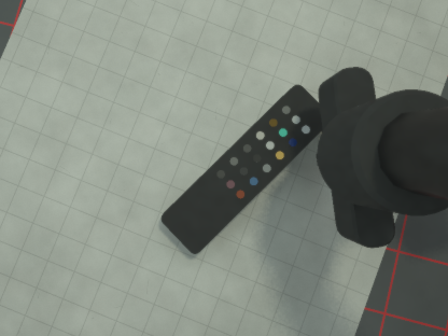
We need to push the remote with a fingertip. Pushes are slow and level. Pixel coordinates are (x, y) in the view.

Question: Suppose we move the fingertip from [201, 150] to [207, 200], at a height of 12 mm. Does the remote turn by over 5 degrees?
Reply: Yes
